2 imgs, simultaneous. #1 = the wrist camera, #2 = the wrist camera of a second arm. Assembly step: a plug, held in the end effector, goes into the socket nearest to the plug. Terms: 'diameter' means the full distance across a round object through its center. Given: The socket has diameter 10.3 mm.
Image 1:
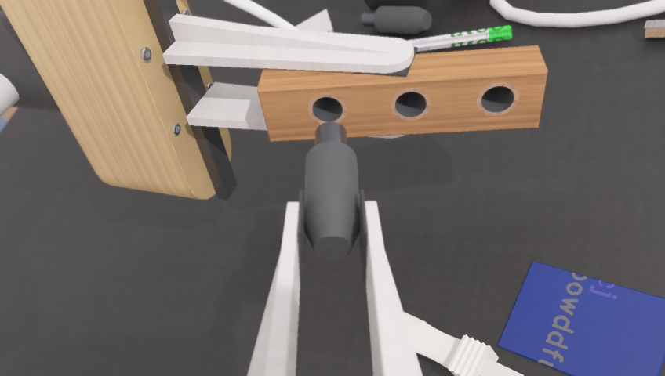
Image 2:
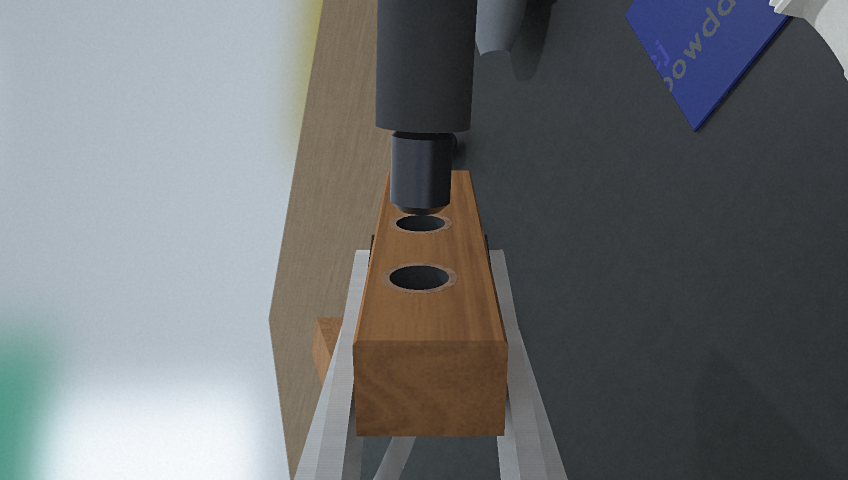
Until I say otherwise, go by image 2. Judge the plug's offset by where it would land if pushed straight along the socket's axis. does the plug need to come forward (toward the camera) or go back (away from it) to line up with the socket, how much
forward, 2.0 mm
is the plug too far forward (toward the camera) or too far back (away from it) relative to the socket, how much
too far back, 2.0 mm
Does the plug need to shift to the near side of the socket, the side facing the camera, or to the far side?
near
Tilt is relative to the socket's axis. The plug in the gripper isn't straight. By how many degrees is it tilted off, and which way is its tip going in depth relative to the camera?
4°, tip toward the camera
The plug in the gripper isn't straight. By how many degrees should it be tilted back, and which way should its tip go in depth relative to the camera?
4°, tip away from the camera
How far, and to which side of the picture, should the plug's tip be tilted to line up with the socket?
2° to the right
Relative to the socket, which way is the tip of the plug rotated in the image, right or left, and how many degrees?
Left, 2 degrees
